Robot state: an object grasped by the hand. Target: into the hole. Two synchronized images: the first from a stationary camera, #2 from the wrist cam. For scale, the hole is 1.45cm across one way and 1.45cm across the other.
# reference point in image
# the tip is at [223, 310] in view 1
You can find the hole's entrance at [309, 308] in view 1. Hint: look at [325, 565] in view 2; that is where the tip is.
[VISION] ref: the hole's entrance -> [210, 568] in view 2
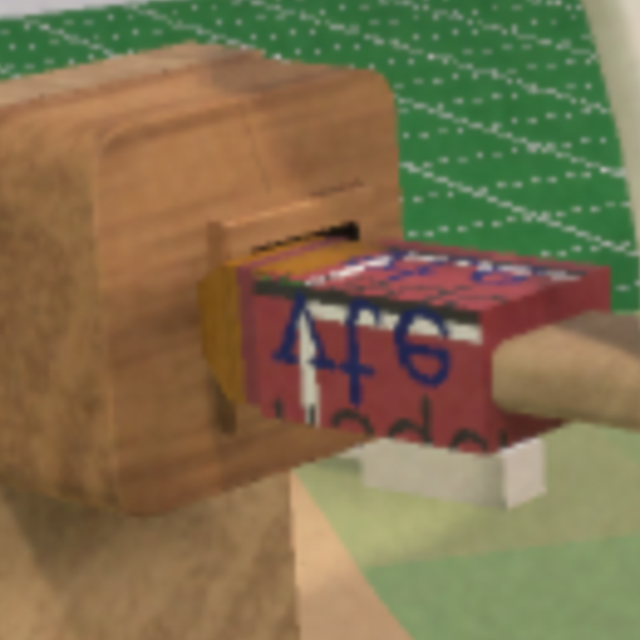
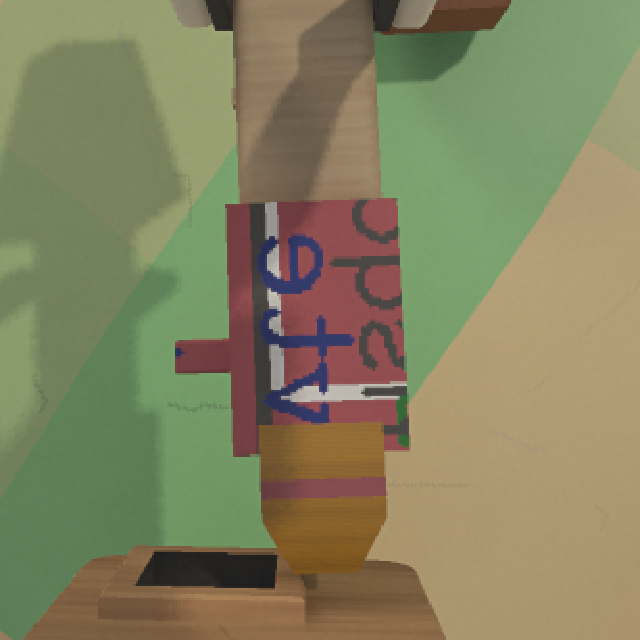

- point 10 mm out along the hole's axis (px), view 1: [385, 320]
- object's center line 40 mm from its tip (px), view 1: [564, 361]
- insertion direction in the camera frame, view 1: [-0.74, -0.07, 0.67]
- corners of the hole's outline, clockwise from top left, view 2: [154, 551], [278, 554], [275, 588], [134, 585]
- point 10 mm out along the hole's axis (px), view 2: [212, 475]
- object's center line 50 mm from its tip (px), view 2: [306, 104]
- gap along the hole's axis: 1.3 mm
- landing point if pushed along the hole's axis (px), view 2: [324, 577]
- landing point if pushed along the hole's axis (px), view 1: [214, 308]

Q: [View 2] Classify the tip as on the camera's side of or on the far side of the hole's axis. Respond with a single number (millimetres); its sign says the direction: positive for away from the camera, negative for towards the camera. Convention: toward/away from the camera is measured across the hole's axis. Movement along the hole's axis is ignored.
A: -3.0

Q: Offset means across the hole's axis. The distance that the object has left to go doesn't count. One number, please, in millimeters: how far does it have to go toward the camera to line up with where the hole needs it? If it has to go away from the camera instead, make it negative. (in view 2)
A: -3.0 mm

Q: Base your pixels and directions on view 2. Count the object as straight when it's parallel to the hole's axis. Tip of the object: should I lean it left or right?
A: Left.

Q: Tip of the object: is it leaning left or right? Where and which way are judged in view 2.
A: Right.

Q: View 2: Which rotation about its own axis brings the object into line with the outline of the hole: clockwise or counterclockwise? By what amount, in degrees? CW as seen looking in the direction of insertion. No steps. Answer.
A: 0°

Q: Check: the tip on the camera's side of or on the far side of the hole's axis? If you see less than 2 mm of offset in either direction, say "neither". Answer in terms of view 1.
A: camera's side

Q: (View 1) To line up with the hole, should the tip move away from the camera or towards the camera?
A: away
